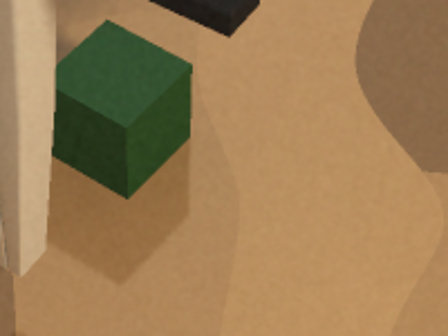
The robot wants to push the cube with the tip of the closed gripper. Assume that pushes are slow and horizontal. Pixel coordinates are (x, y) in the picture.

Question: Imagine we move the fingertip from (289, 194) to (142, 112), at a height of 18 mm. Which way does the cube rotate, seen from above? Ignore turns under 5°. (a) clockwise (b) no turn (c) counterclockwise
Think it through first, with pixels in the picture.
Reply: In the picture, it goes mostly left.
The center of mass is at (117, 109). Projected to the push's height, it's at (117, 98).
The push's line passes through the center of mass.
Pushing left, through the center of mass, slides it with almost no turn.
Answer: b
